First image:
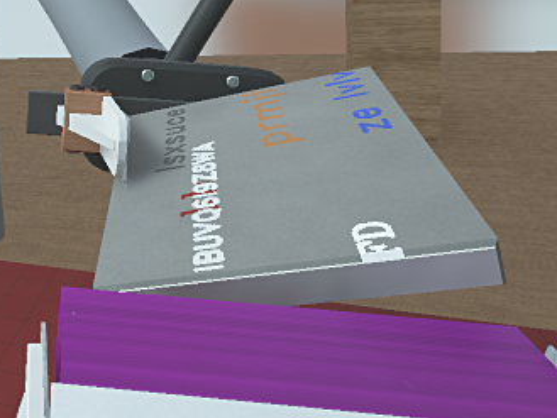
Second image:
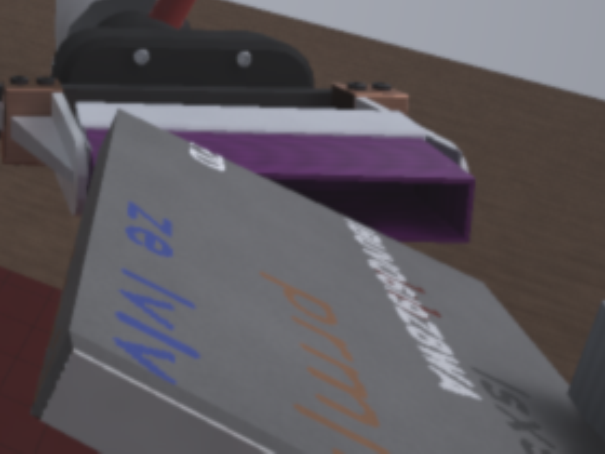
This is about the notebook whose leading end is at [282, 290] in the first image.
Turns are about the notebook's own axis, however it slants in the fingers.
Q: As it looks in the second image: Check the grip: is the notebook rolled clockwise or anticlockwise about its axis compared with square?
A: clockwise
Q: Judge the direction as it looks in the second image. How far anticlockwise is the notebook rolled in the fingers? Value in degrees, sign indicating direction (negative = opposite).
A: -22
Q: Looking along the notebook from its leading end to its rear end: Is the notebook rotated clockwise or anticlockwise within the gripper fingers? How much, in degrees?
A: 22 deg anticlockwise
